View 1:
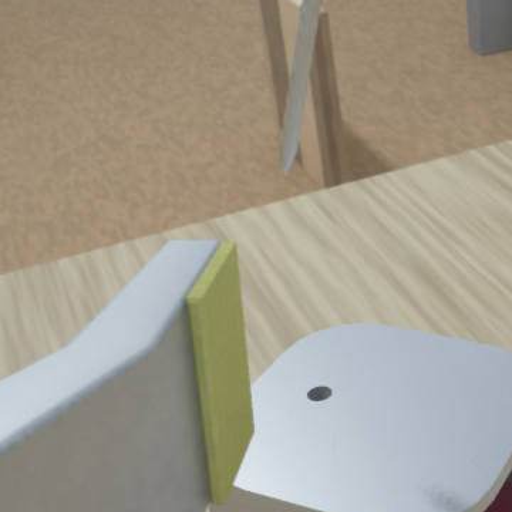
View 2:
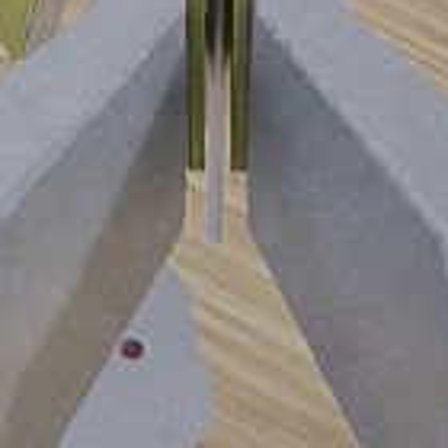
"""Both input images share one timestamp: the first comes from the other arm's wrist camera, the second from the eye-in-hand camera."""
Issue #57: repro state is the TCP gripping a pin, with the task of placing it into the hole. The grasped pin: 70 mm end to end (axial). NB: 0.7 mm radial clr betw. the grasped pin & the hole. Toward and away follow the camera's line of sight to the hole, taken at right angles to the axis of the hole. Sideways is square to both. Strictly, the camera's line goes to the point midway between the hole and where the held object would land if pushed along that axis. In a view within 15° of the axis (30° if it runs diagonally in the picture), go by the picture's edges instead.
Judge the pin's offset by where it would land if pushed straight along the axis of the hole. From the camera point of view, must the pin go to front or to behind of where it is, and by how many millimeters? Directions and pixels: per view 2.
To behind, 2.2 mm
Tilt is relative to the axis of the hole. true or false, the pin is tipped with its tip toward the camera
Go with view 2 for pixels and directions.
false
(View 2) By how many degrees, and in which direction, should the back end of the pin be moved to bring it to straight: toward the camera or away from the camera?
13°, away from the camera
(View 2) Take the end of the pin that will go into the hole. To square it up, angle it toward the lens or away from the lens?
Toward the lens
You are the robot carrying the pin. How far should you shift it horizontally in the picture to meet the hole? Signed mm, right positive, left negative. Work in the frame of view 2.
-5.2 mm
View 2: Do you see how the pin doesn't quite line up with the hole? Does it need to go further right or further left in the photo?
It needs to go further left.
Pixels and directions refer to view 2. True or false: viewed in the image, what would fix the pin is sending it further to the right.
False
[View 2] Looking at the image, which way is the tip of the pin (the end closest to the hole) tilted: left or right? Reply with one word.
right
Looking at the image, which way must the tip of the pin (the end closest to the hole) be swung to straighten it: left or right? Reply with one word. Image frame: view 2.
left
